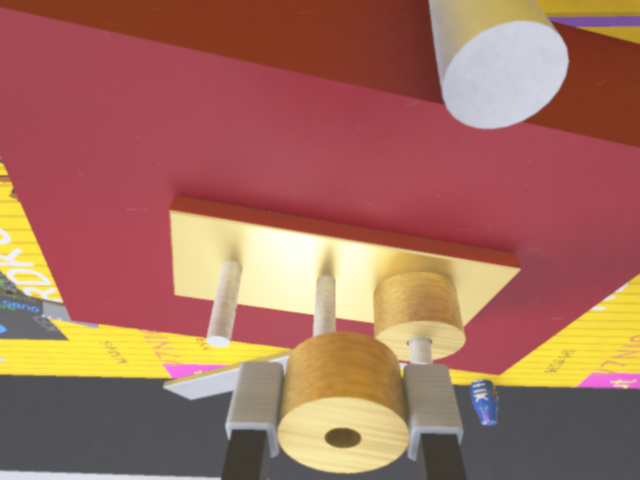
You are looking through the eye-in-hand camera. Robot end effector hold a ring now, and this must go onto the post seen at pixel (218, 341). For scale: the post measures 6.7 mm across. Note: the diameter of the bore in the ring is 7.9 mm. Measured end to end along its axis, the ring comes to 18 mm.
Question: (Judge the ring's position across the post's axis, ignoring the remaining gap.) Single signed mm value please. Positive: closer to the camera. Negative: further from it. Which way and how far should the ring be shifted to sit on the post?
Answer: -15.6

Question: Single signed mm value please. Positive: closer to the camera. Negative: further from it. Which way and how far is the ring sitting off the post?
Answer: 15.6

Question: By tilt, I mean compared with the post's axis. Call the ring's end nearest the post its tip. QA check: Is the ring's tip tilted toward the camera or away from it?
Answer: The tip is tilted 16° away from the camera.

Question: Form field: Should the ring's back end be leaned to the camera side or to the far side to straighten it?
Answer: The back end should be leaned 16° to the far side.

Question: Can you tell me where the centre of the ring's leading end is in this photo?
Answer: x=342, y=370

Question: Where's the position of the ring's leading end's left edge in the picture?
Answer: x=286, y=364

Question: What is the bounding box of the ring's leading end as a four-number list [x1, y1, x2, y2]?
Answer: [286, 331, 400, 405]

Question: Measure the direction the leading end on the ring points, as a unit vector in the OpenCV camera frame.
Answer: [0.04, -0.57, 0.82]

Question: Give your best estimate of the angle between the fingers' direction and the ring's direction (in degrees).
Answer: 0°

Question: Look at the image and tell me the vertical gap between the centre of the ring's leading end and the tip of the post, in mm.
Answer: 12.2 mm

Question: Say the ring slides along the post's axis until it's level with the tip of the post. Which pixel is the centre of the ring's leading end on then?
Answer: x=343, y=325
